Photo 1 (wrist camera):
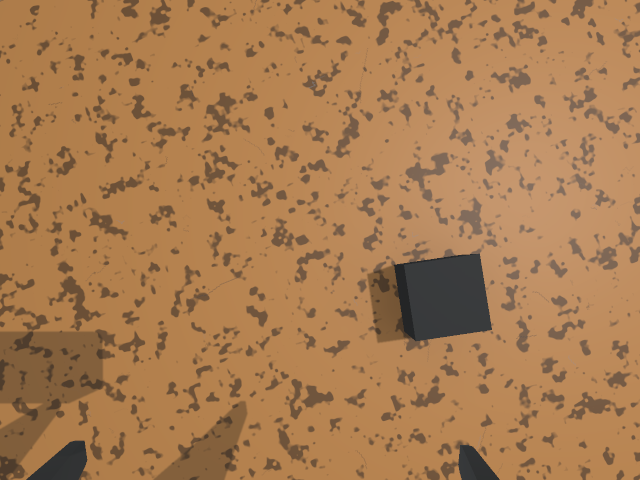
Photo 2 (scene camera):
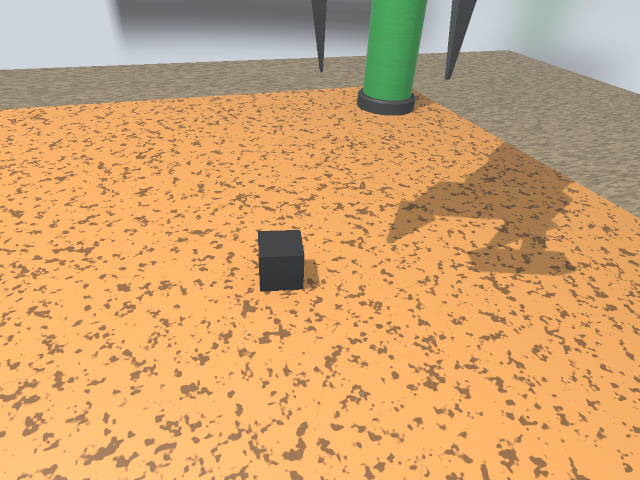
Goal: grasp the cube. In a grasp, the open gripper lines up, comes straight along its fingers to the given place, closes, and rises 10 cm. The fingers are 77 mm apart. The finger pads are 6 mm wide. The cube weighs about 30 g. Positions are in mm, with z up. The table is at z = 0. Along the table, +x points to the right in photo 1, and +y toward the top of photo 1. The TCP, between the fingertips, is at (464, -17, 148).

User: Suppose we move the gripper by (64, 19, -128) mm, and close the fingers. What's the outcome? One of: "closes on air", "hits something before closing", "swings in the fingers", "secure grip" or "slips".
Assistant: secure grip
